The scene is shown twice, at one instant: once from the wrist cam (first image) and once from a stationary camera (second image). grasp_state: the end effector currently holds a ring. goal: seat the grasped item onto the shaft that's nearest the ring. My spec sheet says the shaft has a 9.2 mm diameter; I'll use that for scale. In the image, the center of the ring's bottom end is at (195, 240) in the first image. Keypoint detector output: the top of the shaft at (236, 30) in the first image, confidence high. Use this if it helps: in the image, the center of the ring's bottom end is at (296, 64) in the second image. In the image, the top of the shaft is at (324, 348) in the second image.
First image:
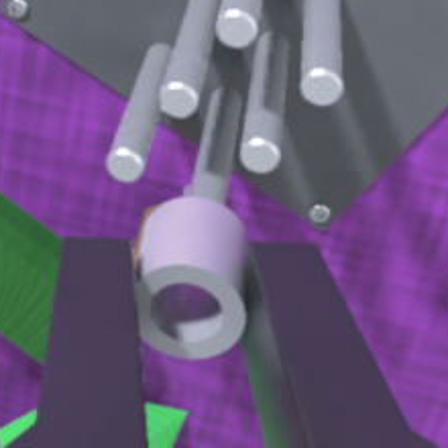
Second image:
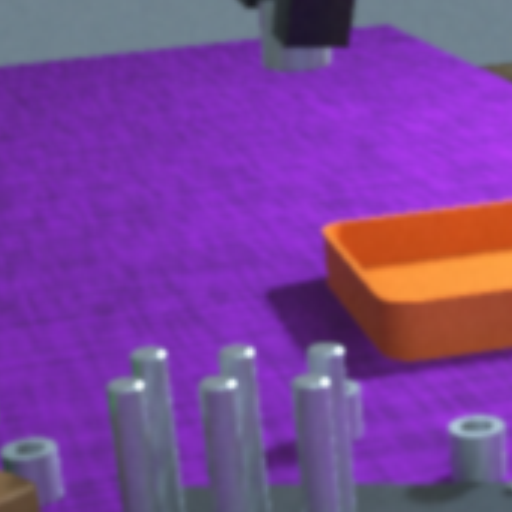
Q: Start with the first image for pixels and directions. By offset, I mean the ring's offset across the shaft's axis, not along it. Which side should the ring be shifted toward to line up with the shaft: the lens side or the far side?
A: the lens side

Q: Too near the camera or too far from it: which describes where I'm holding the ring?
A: Too far from it.
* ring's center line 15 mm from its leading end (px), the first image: (186, 309)
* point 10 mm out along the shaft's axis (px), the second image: (321, 310)
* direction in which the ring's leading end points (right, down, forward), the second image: [0.03, 0.91, 0.41]
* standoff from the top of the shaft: 72.3 mm
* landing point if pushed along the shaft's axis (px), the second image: (320, 348)
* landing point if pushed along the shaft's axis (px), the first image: (235, 35)
